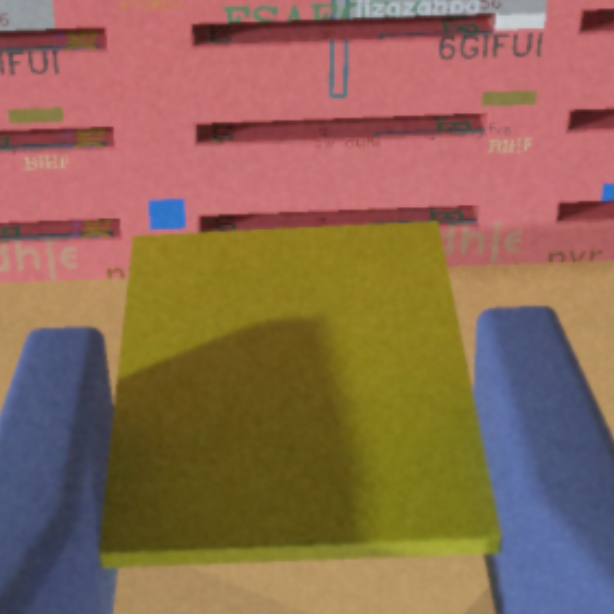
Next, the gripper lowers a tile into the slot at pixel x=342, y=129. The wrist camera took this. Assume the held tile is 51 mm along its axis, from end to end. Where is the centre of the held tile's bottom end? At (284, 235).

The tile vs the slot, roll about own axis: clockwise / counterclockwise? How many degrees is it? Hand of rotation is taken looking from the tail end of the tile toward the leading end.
2.3 degrees counterclockwise
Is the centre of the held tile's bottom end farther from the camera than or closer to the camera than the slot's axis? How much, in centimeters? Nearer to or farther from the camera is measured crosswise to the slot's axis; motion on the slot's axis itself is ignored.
0.40 cm farther
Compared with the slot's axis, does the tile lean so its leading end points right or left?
Right
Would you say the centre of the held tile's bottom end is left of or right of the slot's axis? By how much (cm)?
0.88 cm left
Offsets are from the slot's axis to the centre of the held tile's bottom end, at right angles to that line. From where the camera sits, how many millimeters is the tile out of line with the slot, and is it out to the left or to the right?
8.8 mm, to the left
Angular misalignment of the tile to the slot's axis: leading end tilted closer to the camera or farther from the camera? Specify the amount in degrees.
1.7 degrees closer
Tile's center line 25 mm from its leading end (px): (290, 368)
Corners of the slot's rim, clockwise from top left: (196, 124), (488, 113), (486, 134), (196, 144)
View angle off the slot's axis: 27.0 degrees
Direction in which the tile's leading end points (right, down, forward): [0.01, -0.60, 0.80]
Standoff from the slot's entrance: 1.57 cm
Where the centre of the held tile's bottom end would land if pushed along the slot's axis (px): (276, 171)
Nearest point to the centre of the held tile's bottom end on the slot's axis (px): (355, 191)
